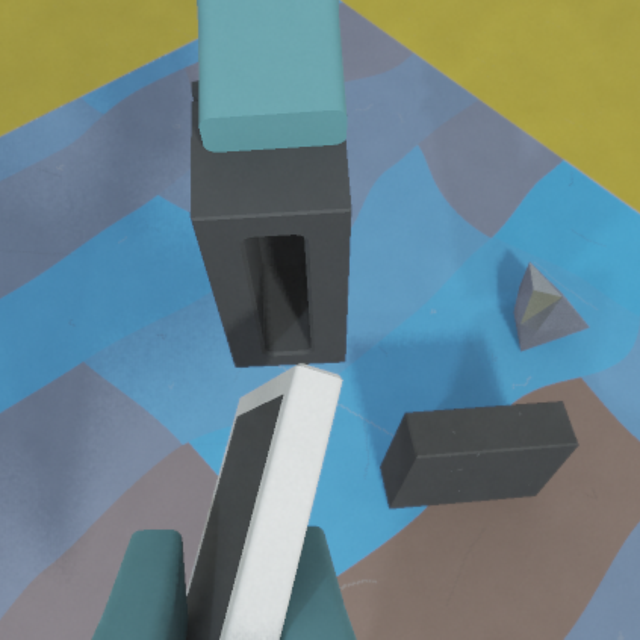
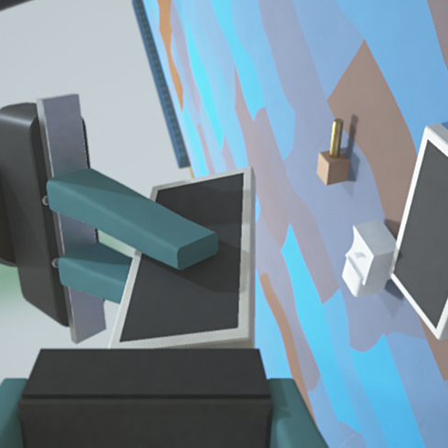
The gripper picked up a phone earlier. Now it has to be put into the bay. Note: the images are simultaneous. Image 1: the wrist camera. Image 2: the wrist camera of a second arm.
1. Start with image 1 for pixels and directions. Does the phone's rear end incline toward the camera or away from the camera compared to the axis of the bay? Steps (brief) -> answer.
If it were straight, the phone would be seen about 72° from end-on
It's seen about 80° from end-on
Its rear end leans 80 - 72 = 8° away from the camera, so its tip points toward the camera
Answer: away

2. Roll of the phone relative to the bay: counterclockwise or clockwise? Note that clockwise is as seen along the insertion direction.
clockwise

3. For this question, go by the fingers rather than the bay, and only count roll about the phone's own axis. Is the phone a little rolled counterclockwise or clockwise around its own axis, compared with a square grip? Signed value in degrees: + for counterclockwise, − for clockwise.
-13

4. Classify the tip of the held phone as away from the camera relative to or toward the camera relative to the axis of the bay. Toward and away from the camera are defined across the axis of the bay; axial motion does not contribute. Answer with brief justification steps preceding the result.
Image 1: tip at (284, 387), bay at (282, 304)
Image 2: tip at (178, 354), bay at (150, 380)
Let g be the gap along the axis, d the offset away from image 1's camera, and s the offset to the right in image 1
s ≈ -0.1 mm
In image 1 it looks 15.7 mm out along the axis: 0.92 g + 0.4 d = 15.7
In image 2 it looks 8.9 mm across the axis (right is positive): 0.99 d + 0.11 s = 8.9
Solving: g = 13.2 mm, d = 9.0 mm
Answer: away

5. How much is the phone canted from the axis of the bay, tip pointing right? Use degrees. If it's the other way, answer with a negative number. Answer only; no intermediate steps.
17

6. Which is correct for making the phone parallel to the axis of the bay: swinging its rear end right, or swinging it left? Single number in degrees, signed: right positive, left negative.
17
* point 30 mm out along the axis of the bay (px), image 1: (288, 464)
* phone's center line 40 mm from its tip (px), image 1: (227, 605)
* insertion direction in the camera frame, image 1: [-0.03, -0.90, 0.44]
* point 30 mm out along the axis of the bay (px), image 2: (154, 329)
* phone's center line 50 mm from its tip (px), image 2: (192, 257)
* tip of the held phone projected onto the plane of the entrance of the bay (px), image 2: (178, 378)
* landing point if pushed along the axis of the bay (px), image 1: (282, 322)

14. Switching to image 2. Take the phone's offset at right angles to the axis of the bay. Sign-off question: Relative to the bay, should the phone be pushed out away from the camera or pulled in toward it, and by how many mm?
Out away from the camera, 0.8 mm
